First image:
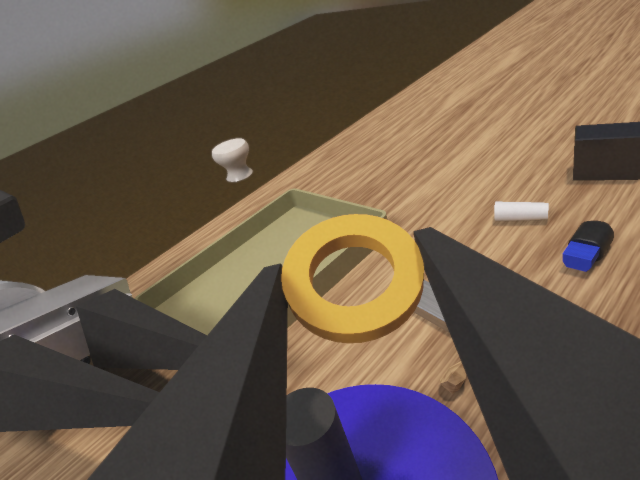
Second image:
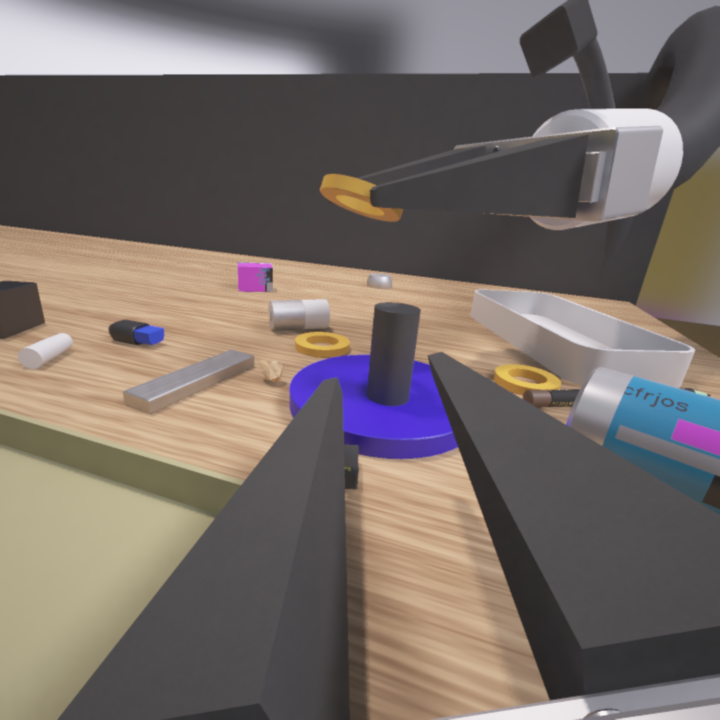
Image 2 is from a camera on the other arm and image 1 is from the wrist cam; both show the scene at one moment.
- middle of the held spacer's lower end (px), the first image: [353, 280]
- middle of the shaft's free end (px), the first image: [302, 415]
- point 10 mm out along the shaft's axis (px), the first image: [294, 397]
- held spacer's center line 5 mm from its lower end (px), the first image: [351, 271]
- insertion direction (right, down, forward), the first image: [0.25, 0.80, 0.54]
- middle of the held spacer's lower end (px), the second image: [360, 205]
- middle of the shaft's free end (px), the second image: [397, 307]
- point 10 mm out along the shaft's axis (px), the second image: [399, 288]
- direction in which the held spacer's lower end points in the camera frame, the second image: [-0.31, 0.94, 0.14]
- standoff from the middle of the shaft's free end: 46.4 mm
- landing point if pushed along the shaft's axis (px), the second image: [353, 295]
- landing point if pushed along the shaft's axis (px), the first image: [380, 376]
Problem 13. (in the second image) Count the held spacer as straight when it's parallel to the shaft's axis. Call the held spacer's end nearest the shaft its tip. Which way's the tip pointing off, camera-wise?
Toward the camera.
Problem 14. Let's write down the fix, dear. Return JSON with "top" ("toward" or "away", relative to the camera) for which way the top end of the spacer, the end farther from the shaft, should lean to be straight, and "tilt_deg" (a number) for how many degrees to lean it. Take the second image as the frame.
{"top": "toward", "tilt_deg": 13}
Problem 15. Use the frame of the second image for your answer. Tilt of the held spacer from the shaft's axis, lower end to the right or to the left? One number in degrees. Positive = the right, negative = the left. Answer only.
-13
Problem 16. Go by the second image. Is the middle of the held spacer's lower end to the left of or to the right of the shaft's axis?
left
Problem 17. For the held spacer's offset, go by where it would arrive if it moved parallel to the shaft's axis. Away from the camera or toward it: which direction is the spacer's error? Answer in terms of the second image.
Away from the camera.
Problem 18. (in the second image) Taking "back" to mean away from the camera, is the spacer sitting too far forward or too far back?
too far back
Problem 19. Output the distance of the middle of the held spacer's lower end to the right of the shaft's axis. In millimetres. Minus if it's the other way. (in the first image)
30.6
